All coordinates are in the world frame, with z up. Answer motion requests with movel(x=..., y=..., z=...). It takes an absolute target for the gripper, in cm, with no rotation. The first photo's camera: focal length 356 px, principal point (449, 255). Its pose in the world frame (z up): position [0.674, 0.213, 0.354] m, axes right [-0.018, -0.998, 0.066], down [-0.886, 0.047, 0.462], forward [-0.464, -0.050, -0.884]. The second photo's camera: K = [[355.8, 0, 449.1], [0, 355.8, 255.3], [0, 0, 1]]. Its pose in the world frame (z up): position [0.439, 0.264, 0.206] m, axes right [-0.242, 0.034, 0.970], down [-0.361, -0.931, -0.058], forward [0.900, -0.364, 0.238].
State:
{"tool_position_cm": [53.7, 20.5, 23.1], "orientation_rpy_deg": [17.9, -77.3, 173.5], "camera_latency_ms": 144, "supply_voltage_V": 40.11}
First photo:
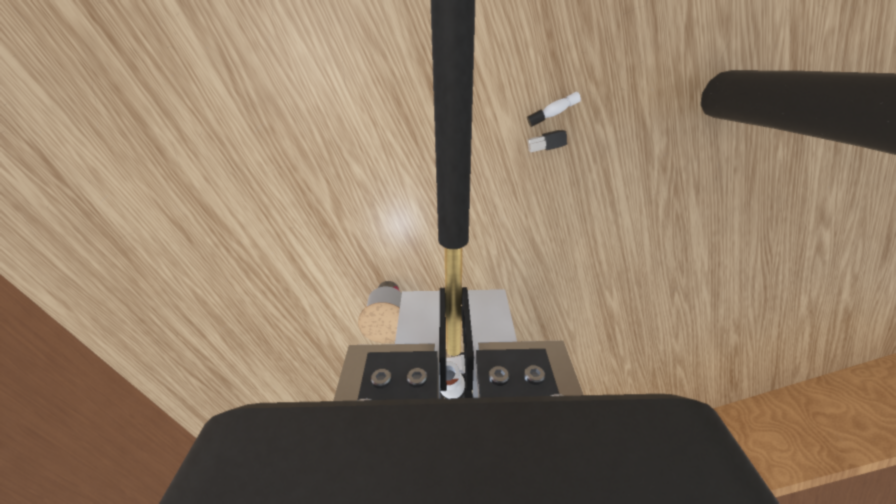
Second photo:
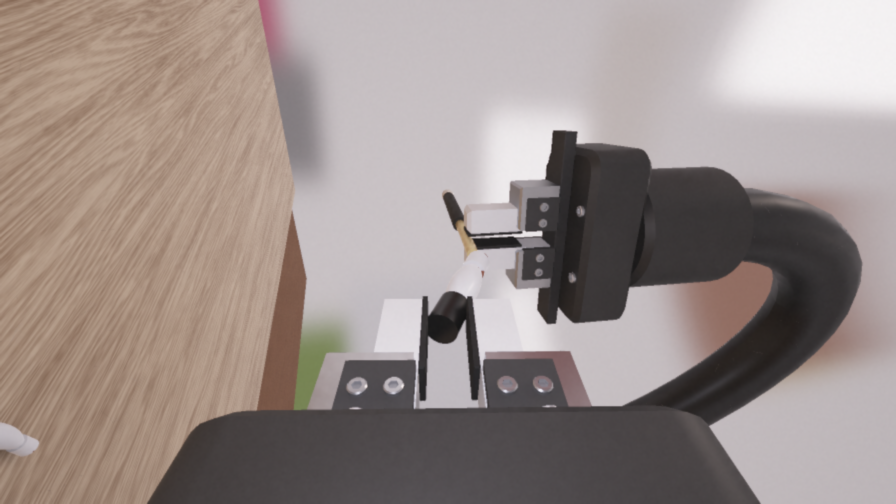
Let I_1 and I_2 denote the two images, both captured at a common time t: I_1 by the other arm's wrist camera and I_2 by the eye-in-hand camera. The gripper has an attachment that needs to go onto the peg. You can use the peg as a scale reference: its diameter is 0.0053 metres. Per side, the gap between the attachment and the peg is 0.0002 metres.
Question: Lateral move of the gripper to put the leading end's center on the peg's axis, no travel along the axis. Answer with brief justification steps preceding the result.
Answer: Now at [53.7, 20.5, 23.1]
Move by [0.0, -0.2, 0.0]
x: 53.7 + 0.0 = 53.7
y: 20.5 - 0.2 = 20.3
z: 23.1 + 0.0 = 23.1
Answer: movel(x=53.7, y=20.3, z=23.1)
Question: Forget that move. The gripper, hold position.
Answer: movel(x=53.7, y=20.5, z=23.1)
